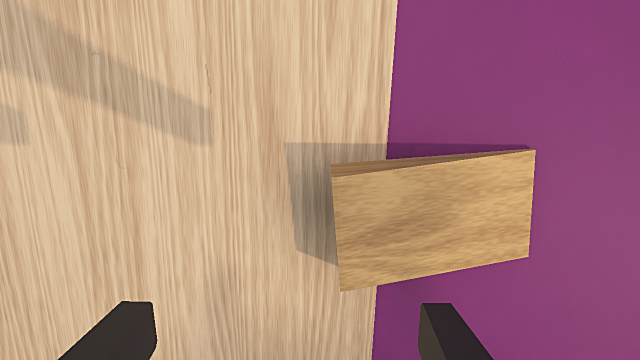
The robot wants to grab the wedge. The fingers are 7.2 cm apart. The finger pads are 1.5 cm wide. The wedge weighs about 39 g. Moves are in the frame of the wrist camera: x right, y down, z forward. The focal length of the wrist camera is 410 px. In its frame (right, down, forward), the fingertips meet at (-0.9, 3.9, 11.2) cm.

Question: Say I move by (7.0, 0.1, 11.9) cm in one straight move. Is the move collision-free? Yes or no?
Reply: No
